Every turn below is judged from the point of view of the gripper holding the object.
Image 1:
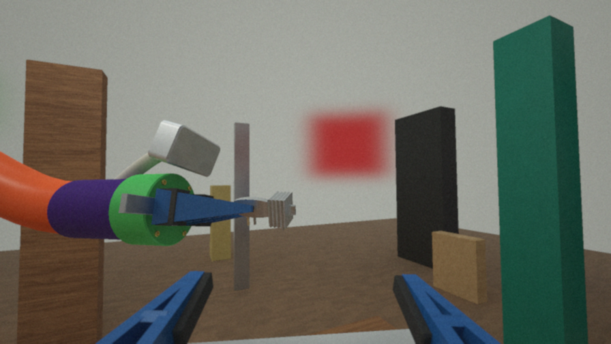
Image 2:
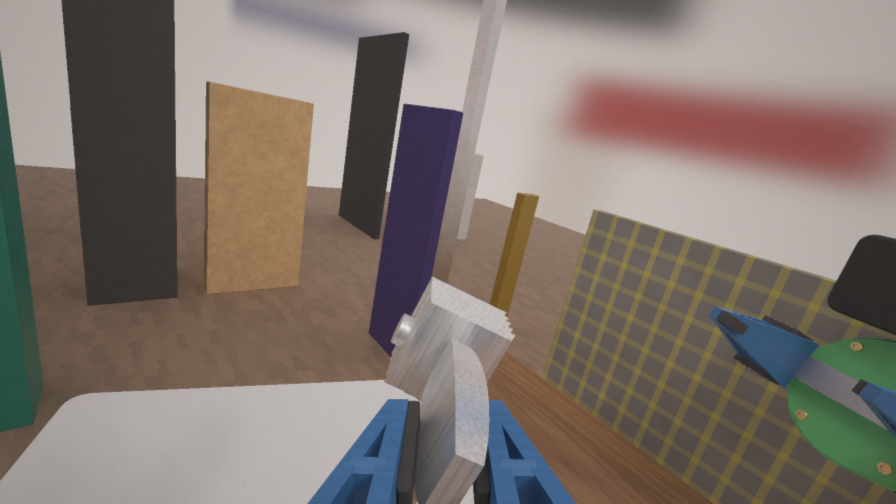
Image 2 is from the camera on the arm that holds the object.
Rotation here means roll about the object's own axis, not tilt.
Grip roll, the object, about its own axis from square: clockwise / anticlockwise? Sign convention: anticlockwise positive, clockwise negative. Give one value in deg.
-26
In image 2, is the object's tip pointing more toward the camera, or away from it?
away
